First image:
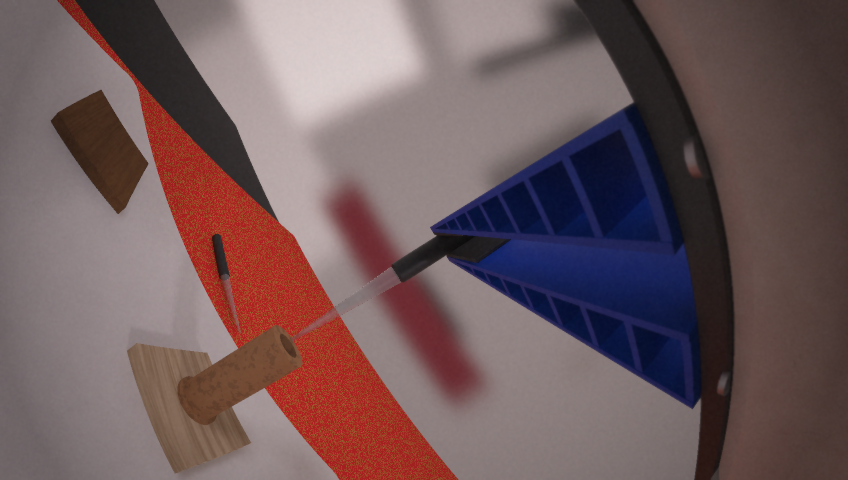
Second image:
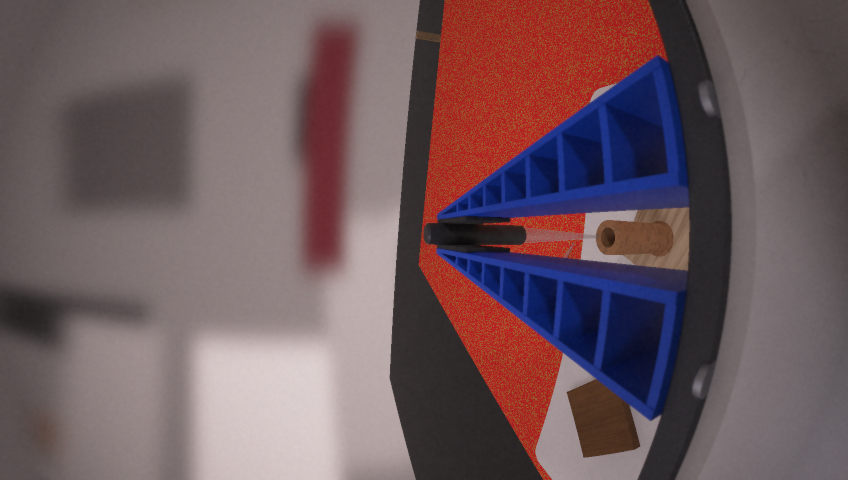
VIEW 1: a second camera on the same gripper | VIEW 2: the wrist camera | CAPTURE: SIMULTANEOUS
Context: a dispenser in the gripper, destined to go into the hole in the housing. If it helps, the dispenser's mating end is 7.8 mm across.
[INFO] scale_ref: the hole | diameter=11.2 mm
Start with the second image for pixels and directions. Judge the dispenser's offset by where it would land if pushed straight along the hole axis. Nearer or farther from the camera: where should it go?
nearer

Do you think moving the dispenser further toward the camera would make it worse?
No

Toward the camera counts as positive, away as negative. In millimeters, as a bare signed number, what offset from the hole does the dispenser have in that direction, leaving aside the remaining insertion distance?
-8
